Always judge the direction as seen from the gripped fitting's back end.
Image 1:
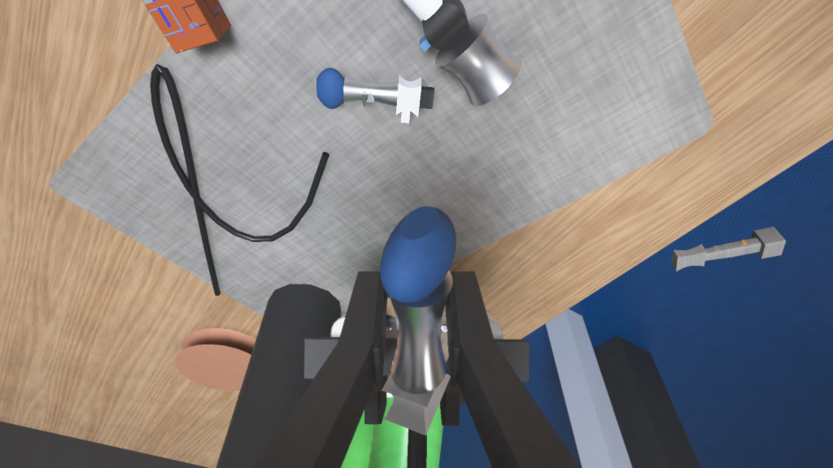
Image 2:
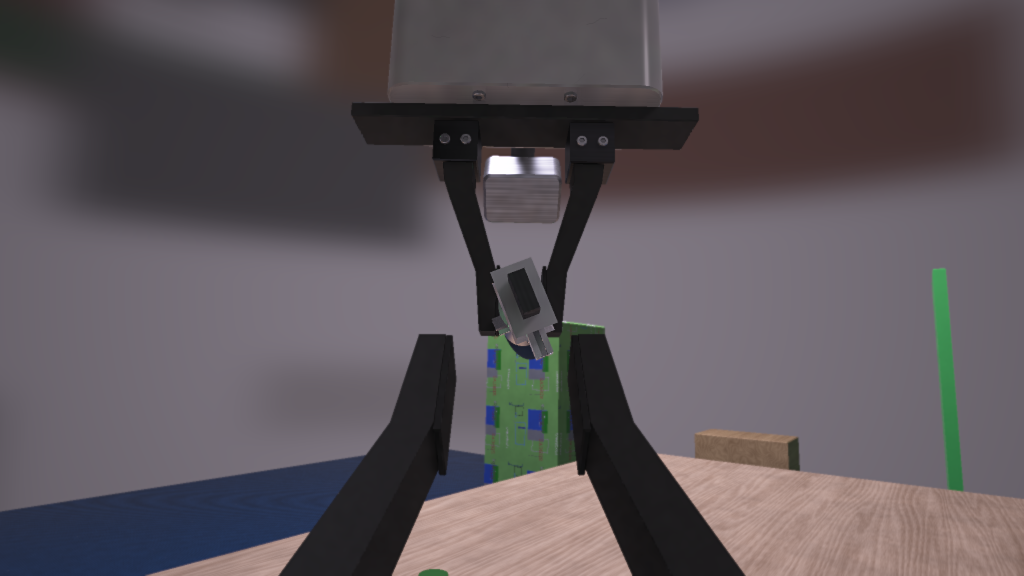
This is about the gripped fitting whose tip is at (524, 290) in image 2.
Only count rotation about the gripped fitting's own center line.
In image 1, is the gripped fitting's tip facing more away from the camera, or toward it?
away
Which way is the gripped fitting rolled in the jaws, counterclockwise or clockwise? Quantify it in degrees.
clockwise, 22 degrees
